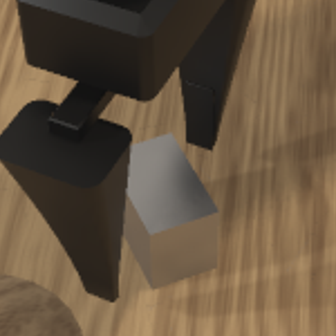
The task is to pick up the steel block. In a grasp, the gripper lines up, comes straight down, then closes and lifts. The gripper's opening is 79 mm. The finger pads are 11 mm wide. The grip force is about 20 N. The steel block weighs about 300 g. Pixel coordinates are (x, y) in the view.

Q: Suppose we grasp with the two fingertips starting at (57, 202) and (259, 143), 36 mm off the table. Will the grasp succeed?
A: No
